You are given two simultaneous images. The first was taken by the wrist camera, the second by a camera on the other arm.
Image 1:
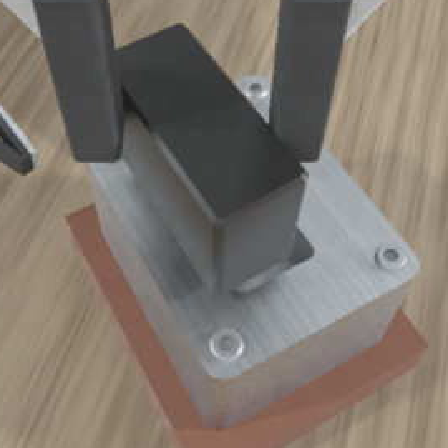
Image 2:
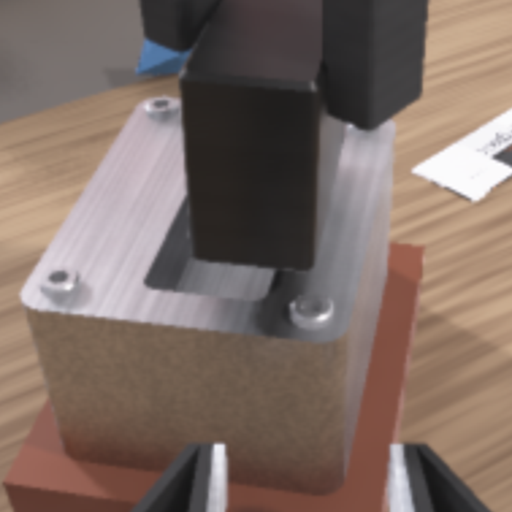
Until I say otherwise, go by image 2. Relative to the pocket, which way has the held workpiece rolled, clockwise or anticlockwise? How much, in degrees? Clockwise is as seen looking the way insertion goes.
Anticlockwise, 2°
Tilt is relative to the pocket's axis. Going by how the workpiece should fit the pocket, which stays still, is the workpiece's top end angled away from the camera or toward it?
The top end is angled 2 degrees away from the camera.
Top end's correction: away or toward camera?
toward
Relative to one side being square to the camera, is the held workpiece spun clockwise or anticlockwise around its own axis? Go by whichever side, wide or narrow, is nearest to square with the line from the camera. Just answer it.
Clockwise
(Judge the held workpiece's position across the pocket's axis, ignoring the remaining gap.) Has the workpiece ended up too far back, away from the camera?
No
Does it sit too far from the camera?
No.
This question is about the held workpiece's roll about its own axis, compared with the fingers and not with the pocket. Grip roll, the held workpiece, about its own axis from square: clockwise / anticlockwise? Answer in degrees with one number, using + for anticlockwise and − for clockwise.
32
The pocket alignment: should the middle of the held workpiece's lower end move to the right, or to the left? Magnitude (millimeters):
Left, 6.4 mm
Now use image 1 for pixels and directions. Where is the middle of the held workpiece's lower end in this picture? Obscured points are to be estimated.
[200, 199]
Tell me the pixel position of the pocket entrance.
[226, 197]
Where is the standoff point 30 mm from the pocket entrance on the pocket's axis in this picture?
[231, 102]
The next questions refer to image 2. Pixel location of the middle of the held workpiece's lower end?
[274, 192]
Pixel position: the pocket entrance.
[235, 212]
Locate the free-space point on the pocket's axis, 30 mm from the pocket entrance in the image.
[222, 35]
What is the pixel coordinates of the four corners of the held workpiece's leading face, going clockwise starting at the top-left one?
[247, 127], [341, 135], [308, 272], [194, 260]
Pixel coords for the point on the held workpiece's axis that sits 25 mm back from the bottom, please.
[275, 39]
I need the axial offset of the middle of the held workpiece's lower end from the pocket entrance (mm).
4.3 mm
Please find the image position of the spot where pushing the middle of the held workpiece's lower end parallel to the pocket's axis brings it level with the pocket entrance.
[275, 215]
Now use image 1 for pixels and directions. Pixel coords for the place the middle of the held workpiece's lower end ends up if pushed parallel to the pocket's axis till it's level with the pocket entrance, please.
[200, 210]
